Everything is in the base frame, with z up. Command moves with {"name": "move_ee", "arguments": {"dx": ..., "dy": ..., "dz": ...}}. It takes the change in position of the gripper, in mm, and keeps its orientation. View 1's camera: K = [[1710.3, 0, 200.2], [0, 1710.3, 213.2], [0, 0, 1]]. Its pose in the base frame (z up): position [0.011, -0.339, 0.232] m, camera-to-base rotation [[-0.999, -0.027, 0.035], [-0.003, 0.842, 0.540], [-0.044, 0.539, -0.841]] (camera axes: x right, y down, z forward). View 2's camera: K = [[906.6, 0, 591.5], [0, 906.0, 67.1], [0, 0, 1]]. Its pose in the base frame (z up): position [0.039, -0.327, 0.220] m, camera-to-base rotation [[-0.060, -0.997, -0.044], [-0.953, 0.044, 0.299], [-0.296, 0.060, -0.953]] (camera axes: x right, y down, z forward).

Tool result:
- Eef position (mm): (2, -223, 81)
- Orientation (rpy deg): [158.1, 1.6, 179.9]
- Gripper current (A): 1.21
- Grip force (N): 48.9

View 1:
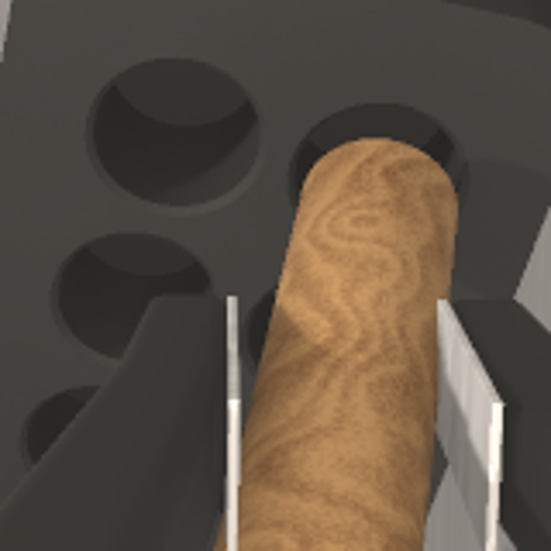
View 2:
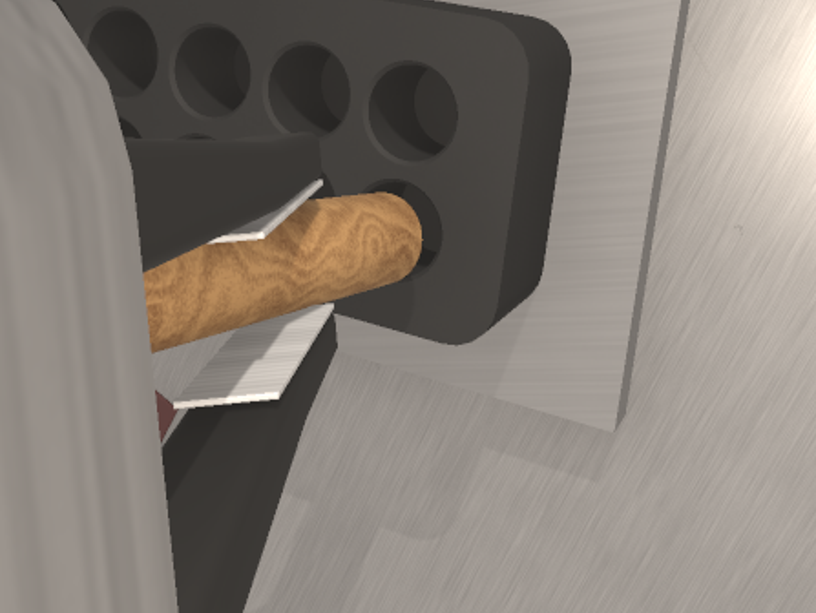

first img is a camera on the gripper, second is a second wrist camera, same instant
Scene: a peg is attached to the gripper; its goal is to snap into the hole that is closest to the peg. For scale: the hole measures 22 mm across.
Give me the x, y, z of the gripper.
(2, -223, 81)
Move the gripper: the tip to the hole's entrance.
{"name": "move_ee", "arguments": {"dx": 0, "dy": 2, "dz": -7}}
